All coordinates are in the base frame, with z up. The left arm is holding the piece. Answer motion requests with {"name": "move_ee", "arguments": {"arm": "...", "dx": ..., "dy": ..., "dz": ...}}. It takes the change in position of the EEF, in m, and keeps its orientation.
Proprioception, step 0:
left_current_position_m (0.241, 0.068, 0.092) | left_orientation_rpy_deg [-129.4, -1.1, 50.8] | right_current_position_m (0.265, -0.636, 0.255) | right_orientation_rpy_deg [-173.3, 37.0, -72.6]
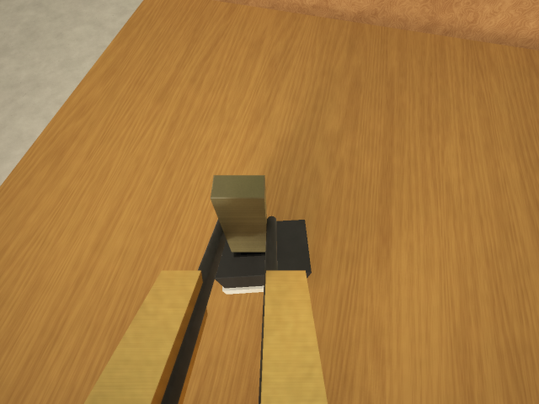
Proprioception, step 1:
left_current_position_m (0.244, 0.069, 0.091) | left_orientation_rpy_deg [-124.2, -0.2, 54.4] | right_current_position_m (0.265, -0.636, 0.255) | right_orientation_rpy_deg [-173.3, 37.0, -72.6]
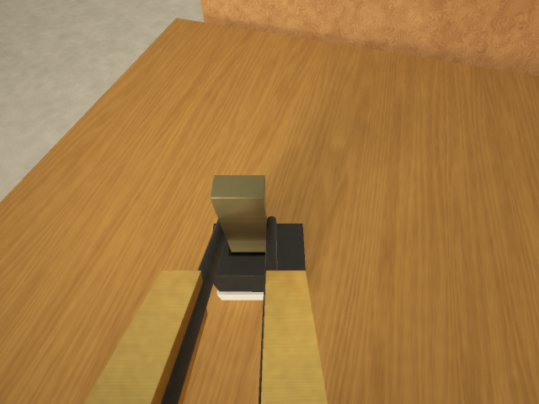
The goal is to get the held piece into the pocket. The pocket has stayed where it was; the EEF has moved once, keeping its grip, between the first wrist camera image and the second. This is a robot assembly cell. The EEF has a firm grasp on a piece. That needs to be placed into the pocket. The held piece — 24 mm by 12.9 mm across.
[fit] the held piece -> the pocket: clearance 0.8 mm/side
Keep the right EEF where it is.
{"name": "move_ee", "arguments": {"arm": "right", "dx": 0.000, "dy": 0.000, "dz": 0.000}}
